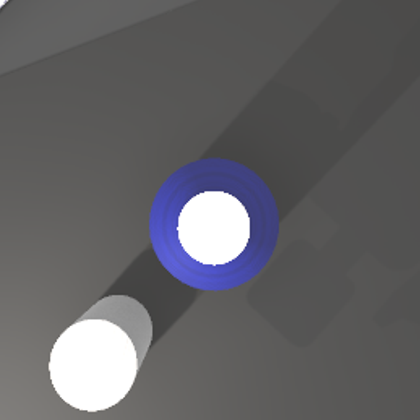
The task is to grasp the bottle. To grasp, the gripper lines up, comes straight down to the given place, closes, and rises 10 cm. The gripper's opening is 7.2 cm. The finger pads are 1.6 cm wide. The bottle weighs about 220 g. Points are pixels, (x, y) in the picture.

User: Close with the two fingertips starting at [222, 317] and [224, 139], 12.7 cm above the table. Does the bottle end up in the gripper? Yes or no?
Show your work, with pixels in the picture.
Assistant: Way in: clear.
The fingers overlap it by 2.1 cm from their tips.
Width at the pads: 2.7 cm
Once gripped, the pads press on it head-on.
Weight: about 220 g
Center of mass: [214, 220], 0.4 cm horizontally from the middle of where it's gripped
The pads can hold that.
Answer: Yes
